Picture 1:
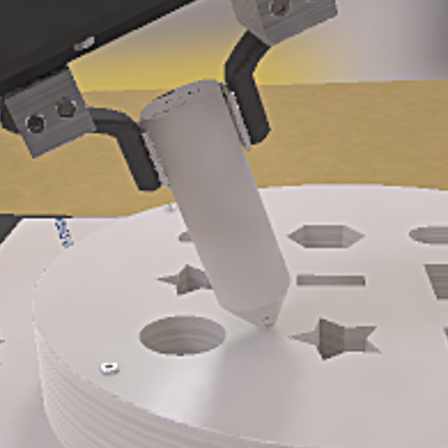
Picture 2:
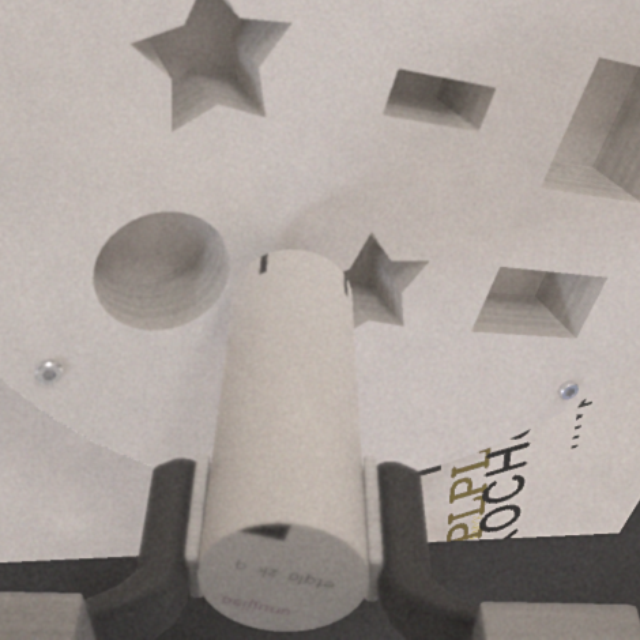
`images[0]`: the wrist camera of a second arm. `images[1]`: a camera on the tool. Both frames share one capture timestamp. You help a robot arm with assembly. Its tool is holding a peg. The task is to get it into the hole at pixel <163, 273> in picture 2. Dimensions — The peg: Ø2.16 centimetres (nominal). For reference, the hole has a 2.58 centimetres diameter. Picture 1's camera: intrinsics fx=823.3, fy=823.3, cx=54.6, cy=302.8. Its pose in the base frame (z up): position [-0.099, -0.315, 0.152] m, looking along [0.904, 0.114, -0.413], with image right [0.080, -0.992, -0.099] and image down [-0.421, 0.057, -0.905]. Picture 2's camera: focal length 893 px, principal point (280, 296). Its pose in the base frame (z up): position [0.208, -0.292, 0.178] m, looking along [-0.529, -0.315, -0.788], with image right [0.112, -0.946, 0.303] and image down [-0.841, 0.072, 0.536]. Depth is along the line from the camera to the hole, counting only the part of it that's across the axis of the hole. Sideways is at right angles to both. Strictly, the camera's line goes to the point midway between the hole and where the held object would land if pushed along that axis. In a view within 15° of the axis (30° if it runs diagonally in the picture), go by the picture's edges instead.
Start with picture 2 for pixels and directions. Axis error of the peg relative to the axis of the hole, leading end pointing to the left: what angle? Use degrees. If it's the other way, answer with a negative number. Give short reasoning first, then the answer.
Leading end at (293, 260)
50 mm back along its center line: (287, 446)
If it were straight, that would be at (399, 429)
The difference has a component of 107.2 px to the left
At about 6.75 px/mm, that's 107.2 / 6.75 = 15.9 mm
Its tail end leans asin(15.9 / 50) = 19° that way, so its leading end points to the right
Final answer: -19
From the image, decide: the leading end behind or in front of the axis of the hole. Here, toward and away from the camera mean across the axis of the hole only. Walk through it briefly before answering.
Picture 2: leading end at (293, 260), hole at (163, 273)
Picture 1: leading end at (268, 325), hole at (182, 334)
Let g be the gap along the axis, d the offset away from picture 2's camera, and s the offset to the right in picture 2
s ≈ 23.1 mm
In picture 2 it looks 6.6 mm out along the axis: 0.55 g + 0.83 d - 0.1 s = 6.6
In picture 1 it looks 1.9 mm out along the axis: 0.89 g - 0.4 d + 0.23 s = 1.9
Solving: g = 0.8 mm, d = 10.2 mm
Final answer: behind
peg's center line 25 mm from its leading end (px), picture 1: (240, 254)
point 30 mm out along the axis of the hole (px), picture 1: (178, 240)
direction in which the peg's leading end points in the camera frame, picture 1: [0.42, 0.81, 0.41]
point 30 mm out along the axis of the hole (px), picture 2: (200, 370)
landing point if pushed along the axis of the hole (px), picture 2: (292, 258)
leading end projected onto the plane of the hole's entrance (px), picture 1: (268, 327)
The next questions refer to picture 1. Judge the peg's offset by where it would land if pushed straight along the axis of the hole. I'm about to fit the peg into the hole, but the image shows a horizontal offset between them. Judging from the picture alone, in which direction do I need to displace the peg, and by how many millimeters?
Left, 25.0 mm.
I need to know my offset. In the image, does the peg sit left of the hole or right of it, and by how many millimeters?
Right of it, 25.0 mm
